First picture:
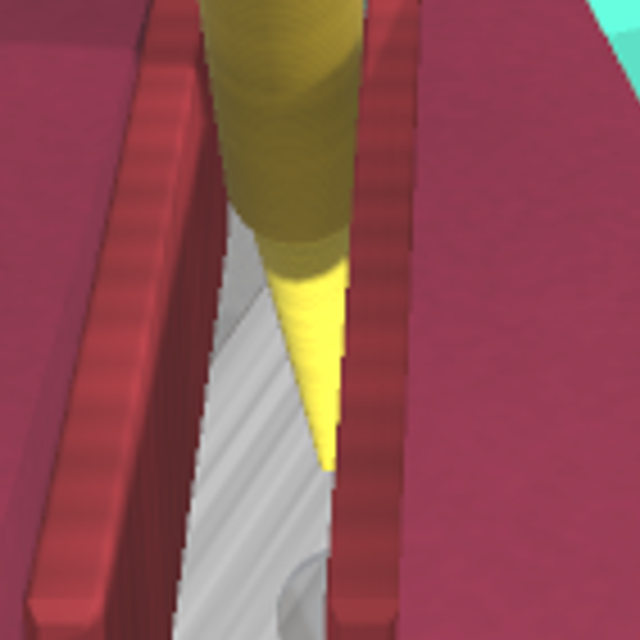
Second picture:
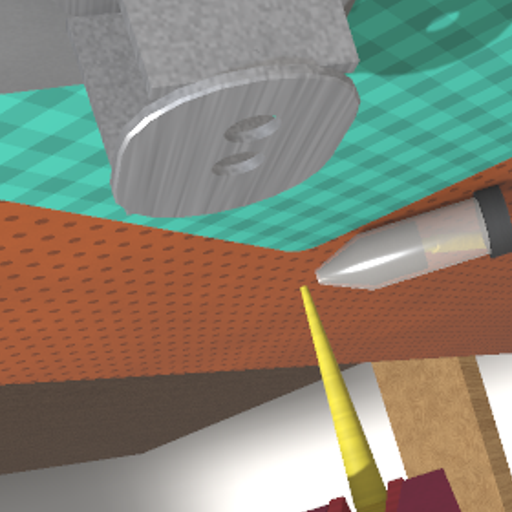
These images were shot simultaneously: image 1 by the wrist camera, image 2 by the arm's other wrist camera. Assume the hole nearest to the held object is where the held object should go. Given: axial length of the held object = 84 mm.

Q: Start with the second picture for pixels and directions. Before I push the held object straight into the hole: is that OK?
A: Yes. It's lined up and straight, so slide it straight in.
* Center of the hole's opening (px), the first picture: (343, 613)
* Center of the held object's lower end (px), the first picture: (328, 462)
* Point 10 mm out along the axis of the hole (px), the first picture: (337, 553)
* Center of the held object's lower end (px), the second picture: (303, 287)
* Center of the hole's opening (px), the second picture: (253, 129)
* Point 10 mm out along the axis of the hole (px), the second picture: (275, 200)
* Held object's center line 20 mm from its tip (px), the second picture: (347, 425)
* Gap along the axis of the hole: 22.3 mm
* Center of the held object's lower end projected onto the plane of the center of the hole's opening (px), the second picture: (254, 129)
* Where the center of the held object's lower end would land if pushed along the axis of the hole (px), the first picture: (343, 606)
